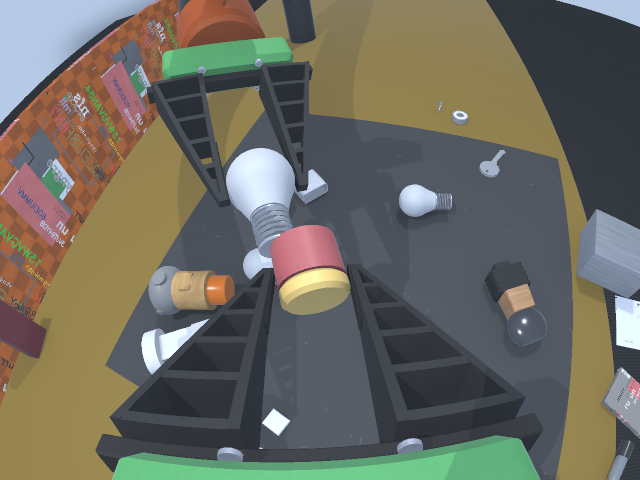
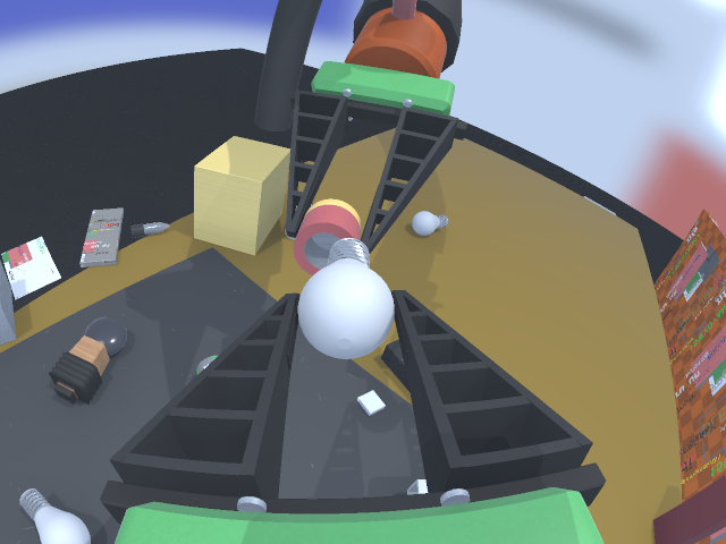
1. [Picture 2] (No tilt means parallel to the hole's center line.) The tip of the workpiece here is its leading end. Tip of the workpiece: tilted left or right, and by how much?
Left by 3°

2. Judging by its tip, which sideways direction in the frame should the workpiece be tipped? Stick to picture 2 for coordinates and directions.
Right

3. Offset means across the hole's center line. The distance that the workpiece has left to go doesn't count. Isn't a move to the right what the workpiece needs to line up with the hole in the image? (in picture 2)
No

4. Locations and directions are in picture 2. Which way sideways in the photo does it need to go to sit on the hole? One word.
left
